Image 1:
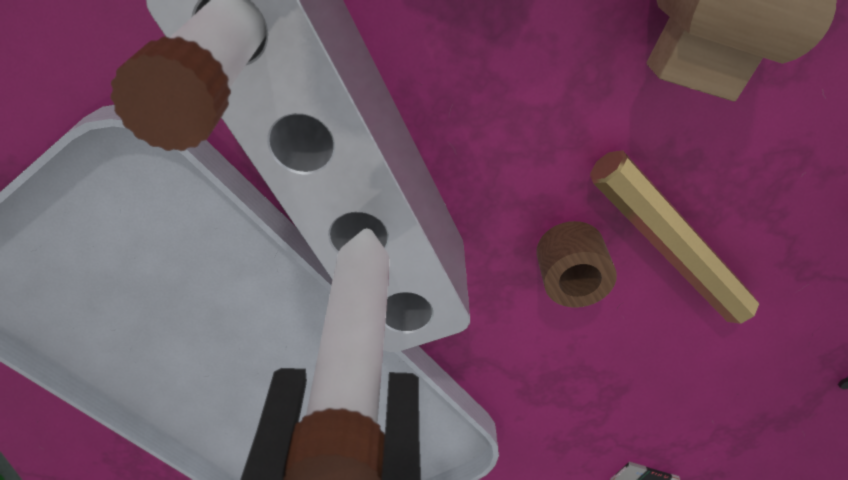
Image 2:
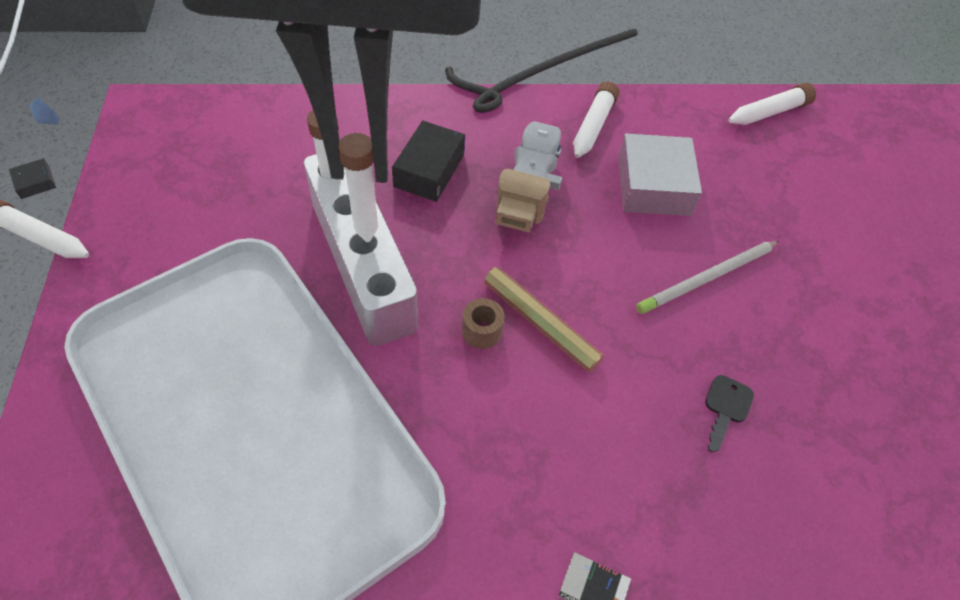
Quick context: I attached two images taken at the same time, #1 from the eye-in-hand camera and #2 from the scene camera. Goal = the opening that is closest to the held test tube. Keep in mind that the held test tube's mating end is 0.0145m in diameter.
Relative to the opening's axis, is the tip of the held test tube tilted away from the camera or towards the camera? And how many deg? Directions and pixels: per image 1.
0°
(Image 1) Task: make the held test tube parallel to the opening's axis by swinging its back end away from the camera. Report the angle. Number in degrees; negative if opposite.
0
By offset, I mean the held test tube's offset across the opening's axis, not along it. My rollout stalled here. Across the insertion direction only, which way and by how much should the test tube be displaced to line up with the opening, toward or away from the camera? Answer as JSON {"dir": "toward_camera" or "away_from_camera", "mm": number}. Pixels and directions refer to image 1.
{"dir": "away_from_camera", "mm": 2.3}
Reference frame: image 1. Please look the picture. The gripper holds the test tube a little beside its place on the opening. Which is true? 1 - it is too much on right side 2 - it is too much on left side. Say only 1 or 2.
1
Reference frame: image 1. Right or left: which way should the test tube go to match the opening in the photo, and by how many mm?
Left, 2.3 mm
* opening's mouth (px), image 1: (358, 237)
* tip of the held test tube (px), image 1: (367, 233)
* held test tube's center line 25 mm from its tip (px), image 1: (359, 289)
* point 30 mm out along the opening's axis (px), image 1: (348, 305)
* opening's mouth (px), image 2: (363, 242)
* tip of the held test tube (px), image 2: (367, 239)
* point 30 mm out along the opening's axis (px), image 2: (358, 211)
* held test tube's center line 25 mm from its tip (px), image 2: (364, 213)
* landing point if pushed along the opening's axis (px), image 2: (367, 240)
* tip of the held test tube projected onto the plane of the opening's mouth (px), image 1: (367, 232)
